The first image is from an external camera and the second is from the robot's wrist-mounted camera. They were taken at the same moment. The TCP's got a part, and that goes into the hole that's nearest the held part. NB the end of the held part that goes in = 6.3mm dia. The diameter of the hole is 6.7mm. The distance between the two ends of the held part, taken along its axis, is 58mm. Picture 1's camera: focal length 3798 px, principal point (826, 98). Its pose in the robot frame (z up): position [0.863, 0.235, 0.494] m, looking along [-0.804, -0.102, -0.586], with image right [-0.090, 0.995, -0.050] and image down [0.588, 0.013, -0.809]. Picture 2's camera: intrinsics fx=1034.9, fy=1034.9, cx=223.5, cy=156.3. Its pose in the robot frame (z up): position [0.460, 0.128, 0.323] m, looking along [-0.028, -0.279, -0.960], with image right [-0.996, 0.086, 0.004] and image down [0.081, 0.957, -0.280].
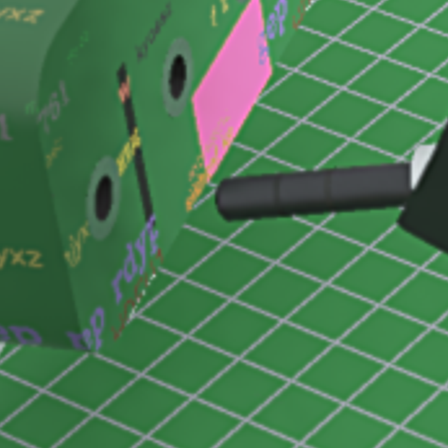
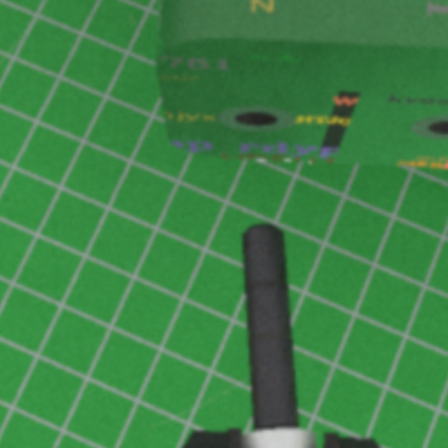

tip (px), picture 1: (221, 200)
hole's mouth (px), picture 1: (103, 198)
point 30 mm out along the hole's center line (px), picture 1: (304, 218)
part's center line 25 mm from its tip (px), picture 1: (389, 185)
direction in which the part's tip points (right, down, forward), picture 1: [-0.97, 0.09, 0.22]
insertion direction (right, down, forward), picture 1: [-0.97, -0.09, 0.21]
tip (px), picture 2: (262, 228)
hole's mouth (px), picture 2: (256, 118)
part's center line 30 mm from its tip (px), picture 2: (276, 436)
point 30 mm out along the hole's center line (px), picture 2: (248, 316)
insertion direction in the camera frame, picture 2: [0.04, -0.96, 0.28]
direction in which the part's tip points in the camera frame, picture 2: [-0.05, -0.91, 0.42]
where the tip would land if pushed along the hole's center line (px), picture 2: (266, 118)
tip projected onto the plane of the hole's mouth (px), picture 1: (106, 188)
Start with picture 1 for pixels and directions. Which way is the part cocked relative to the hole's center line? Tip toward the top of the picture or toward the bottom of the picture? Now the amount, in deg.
down, 10°
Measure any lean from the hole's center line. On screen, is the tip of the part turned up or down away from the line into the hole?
down
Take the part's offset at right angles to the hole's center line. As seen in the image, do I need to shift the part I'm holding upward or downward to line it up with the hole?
downward
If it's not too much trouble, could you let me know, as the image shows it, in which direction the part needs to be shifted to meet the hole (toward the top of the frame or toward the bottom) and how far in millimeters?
Toward the bottom of the frame, 1 mm
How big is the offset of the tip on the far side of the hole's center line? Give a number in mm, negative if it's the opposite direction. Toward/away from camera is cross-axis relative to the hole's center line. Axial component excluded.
+1
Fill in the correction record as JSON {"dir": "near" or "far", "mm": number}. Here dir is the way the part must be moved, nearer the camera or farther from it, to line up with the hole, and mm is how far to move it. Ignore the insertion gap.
{"dir": "near", "mm": 1}
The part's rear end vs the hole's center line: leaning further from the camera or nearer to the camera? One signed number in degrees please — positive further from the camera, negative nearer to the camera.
-1
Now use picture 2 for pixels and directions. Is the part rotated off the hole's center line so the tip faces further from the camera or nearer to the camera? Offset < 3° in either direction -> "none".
further
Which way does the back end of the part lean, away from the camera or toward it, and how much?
Toward the camera, 8 degrees.
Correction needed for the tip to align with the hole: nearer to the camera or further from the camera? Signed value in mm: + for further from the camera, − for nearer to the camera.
0
